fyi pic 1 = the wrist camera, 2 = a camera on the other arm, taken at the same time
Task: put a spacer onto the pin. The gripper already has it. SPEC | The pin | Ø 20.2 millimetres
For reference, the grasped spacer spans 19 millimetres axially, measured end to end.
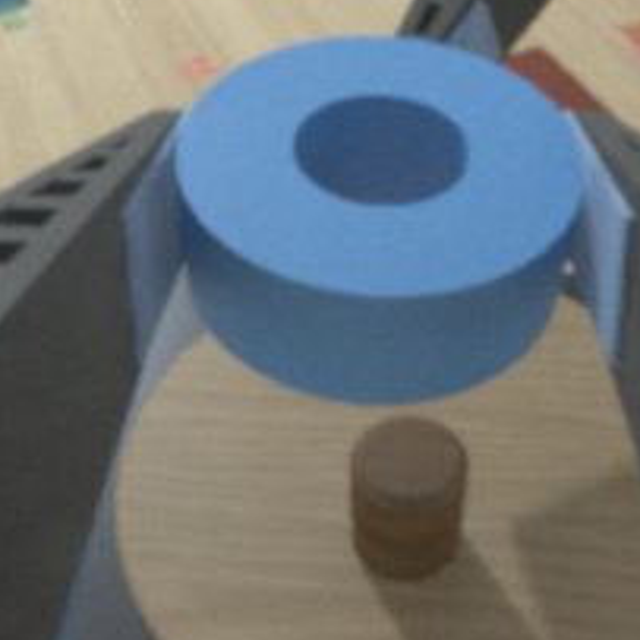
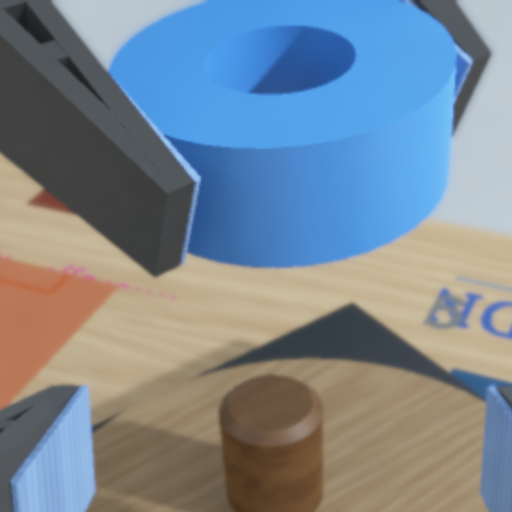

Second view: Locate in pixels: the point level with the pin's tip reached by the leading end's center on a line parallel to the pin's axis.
(294, 388)
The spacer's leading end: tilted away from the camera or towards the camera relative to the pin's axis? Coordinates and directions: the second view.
Away
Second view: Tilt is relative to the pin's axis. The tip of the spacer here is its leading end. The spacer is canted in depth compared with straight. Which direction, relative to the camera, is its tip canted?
Away from the camera
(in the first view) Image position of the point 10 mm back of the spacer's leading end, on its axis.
(377, 203)
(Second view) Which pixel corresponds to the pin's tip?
(270, 401)
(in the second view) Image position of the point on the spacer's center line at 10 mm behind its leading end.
(284, 116)
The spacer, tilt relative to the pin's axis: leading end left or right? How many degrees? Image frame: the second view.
2° right
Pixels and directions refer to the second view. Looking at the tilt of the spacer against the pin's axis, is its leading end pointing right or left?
Right
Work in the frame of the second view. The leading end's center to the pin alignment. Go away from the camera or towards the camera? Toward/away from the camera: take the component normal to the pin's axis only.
Towards
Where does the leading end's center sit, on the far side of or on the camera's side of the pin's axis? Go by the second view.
Far side
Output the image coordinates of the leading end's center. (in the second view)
(288, 174)
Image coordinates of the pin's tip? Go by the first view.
(409, 456)
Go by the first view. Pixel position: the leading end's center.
(373, 258)
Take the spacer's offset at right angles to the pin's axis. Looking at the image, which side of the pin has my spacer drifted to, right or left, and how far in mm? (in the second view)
Right, 4.7 mm
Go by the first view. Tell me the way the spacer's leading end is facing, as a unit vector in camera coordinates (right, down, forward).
[-0.05, 0.76, 0.64]
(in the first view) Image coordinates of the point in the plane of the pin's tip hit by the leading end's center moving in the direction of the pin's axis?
(373, 455)
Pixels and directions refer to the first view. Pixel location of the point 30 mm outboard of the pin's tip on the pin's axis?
(414, 336)
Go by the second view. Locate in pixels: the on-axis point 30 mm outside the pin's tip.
(263, 270)
